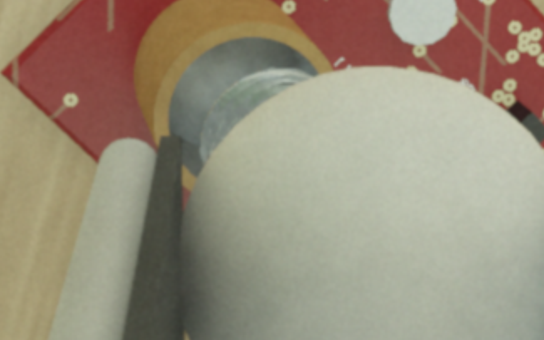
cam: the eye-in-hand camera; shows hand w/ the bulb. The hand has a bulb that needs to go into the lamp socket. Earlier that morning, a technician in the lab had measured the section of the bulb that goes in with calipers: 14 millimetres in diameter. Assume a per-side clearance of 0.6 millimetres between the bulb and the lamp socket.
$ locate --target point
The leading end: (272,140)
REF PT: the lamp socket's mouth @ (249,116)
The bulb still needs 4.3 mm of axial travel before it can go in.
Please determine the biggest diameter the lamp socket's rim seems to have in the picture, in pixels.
164 px

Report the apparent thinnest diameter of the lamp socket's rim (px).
153 px

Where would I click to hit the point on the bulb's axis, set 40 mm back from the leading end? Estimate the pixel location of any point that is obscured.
(416,316)

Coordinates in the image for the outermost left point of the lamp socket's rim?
(168,121)

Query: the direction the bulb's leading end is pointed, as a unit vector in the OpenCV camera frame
[-0.24, -0.31, 0.92]

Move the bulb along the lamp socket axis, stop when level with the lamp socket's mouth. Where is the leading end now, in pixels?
(263,126)

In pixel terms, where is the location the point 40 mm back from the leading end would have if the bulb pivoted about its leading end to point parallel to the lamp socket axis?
(390,318)

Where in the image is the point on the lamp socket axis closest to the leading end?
(258,130)

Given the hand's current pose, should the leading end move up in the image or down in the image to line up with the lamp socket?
Up

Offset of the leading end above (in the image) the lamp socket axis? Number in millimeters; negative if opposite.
-1.0

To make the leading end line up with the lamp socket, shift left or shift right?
Left

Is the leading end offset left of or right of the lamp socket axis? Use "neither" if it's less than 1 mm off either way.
Right

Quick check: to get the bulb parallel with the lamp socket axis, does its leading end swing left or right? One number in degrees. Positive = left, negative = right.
-3

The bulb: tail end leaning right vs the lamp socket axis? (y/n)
Yes

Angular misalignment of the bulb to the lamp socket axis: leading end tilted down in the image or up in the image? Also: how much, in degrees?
0 degrees

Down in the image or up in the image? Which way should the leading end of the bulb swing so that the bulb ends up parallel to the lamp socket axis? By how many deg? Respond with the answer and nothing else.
0 degrees

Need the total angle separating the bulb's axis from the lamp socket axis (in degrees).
3 degrees
